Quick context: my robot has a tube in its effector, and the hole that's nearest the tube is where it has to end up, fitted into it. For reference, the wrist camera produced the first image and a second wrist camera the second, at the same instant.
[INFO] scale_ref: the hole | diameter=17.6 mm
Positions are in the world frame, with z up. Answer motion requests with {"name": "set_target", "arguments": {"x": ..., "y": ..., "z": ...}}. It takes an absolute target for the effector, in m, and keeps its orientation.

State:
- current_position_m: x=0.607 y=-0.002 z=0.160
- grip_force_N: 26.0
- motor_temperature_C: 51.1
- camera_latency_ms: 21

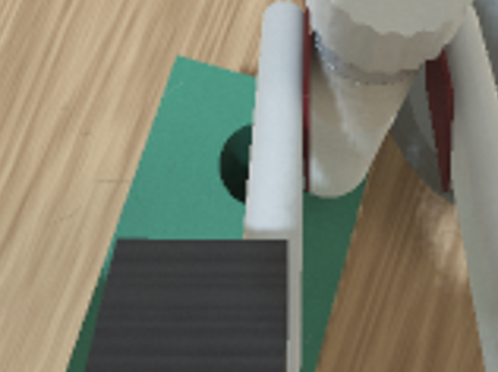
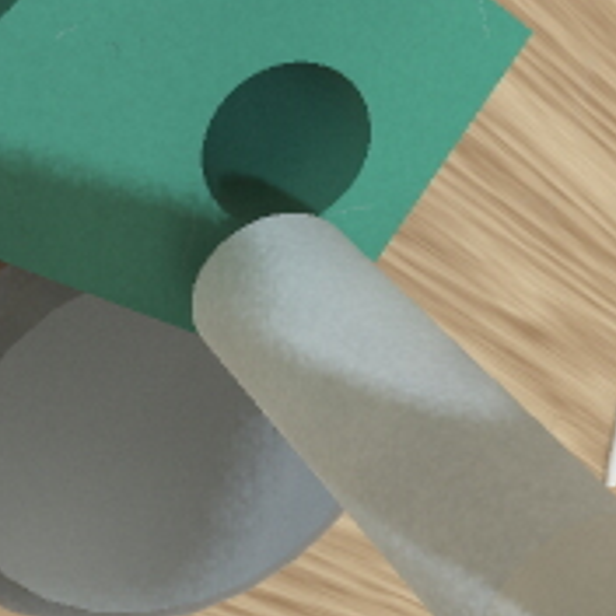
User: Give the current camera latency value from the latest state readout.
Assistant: 21 ms
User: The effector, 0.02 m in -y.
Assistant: {"name": "set_target", "arguments": {"x": 0.607, "y": -0.022, "z": 0.160}}
